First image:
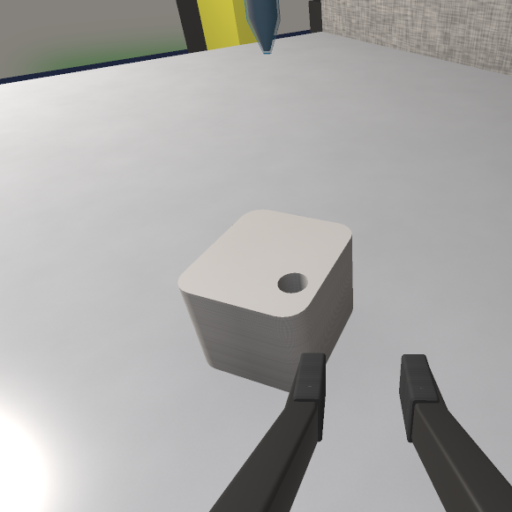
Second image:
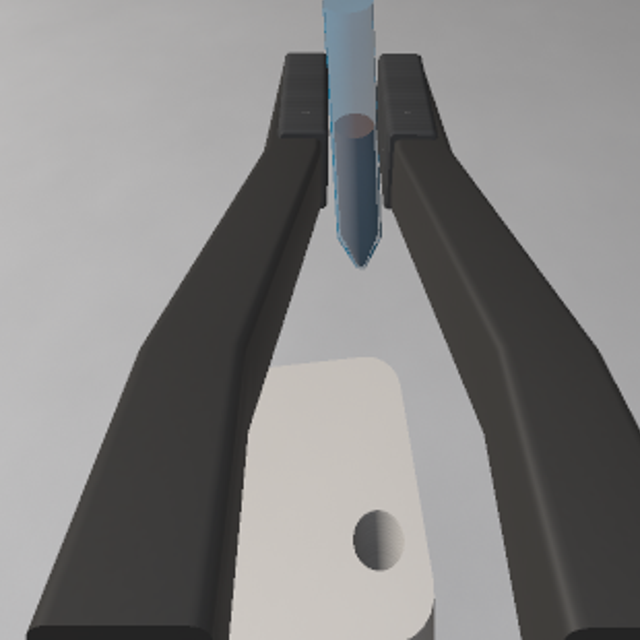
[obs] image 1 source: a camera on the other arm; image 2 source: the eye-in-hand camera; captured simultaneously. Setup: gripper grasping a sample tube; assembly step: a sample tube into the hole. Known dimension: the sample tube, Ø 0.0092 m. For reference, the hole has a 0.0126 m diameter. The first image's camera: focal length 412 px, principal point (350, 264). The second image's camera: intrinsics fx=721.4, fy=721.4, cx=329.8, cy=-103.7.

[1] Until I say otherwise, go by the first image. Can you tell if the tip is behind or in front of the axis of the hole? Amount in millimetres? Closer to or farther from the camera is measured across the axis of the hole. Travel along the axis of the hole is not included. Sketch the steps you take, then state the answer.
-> The first image: tip at (267, 53), hole at (292, 282)
The second image: tip at (361, 265), hole at (378, 539)
Let g be the gap along the axis, d the offset away from the first image's camera, and s the offset to the right in the first image
s ≈ 1.7 mm
In the first image it looks 66.5 mm out along the axis: 0.76 g + 0.66 d = 66.5
In the second image it looks -0.7 mm across the axis (right is positive): -0.58 d + 0.81 s = -0.7
Solving: g = 84.4 mm, d = 3.6 mm
So: Behind, 3.6 mm
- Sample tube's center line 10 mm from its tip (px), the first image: (262, 13)
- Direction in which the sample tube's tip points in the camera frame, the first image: [0.00, 0.80, 0.60]
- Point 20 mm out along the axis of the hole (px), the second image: (375, 486)
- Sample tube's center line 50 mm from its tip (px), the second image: (350, 54)
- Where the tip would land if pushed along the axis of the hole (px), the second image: (374, 520)
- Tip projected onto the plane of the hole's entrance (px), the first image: (296, 276)
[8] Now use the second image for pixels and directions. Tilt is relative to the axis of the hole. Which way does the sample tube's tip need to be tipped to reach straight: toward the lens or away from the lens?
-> Away from the lens, by 2°.
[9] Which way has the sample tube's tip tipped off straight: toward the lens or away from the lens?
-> Toward the lens, by 2°.
